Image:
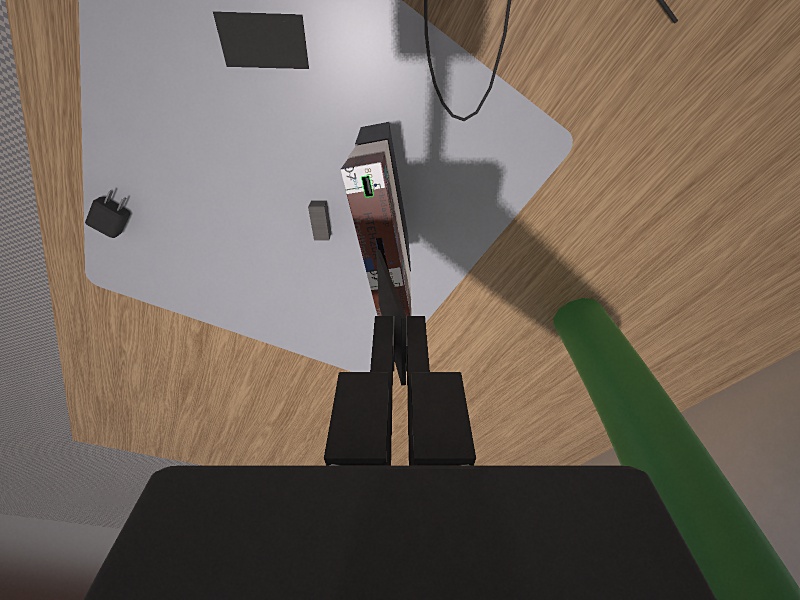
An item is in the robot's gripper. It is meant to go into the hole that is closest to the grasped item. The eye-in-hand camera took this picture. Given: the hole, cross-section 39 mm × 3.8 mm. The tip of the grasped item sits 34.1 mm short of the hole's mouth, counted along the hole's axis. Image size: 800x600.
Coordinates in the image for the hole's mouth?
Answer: [384, 263]

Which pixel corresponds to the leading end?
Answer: [379, 278]

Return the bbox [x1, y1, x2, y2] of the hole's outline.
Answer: [375, 237, 391, 287]

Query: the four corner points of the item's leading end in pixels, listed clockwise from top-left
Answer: [376, 250], [379, 249], [382, 304], [378, 304]

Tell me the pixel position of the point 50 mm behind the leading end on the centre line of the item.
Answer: [394, 323]

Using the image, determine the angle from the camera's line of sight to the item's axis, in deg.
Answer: 28°

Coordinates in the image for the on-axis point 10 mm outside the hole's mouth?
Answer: [383, 270]

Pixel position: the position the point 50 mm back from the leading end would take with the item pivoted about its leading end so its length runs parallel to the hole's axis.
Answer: [373, 328]

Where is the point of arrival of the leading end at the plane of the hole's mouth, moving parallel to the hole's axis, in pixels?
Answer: [381, 254]

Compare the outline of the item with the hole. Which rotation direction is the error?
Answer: Clockwise

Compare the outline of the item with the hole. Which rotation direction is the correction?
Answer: Counterclockwise

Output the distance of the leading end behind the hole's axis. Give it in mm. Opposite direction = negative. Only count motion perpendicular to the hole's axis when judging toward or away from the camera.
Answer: -7

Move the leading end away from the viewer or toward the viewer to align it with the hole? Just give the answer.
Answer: away

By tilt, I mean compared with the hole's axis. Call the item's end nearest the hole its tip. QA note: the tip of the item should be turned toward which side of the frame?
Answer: Right

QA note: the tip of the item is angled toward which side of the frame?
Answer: Left

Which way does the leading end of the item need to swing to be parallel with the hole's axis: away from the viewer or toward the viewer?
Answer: toward

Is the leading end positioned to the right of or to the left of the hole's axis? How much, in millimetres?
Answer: left, 2 mm

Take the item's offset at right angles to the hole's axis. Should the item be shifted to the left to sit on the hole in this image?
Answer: No
